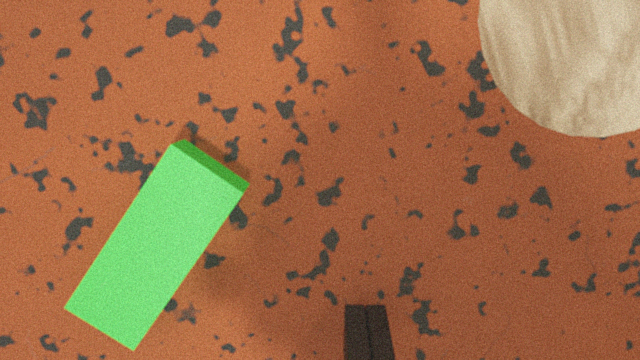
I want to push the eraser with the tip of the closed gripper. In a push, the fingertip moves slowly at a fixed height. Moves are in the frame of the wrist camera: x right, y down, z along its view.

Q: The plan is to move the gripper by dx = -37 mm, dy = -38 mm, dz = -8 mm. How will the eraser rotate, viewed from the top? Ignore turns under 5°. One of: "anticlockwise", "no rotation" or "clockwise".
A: anticlockwise

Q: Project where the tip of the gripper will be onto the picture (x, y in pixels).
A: [217, 181]
